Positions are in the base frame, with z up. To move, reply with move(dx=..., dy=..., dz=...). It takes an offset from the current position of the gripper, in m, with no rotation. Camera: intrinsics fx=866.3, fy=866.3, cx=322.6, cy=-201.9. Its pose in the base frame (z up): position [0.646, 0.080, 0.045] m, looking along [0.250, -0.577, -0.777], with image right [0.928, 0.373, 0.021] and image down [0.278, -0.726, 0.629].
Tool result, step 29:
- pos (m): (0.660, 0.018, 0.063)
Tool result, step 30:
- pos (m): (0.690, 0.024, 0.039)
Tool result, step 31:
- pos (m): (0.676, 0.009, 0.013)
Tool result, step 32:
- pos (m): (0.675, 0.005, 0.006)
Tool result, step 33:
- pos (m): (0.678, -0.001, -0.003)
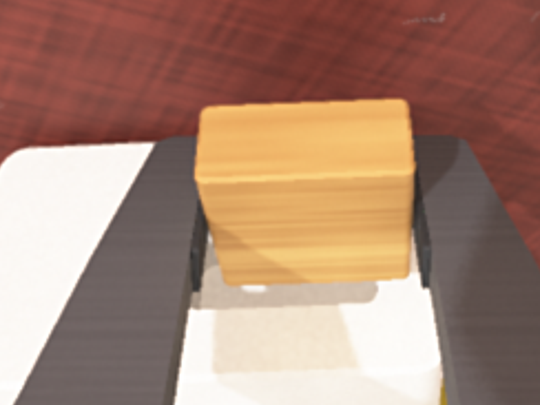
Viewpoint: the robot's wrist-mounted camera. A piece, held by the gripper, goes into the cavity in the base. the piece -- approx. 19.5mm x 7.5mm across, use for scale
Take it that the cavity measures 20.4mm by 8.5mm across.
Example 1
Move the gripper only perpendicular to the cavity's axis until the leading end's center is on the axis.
move(dx=-0.004, dy=-0.002, dz=0.000)
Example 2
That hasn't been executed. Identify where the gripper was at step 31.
(0.676, 0.009, 0.013)
